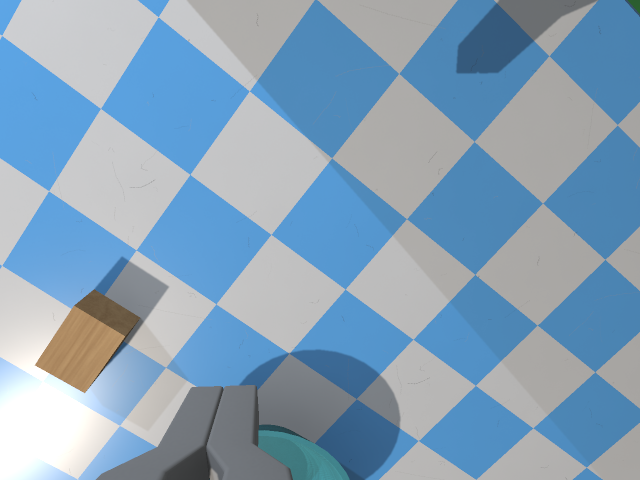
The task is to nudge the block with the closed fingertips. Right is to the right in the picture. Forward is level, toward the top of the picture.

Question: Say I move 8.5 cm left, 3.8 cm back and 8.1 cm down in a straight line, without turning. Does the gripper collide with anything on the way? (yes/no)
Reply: no
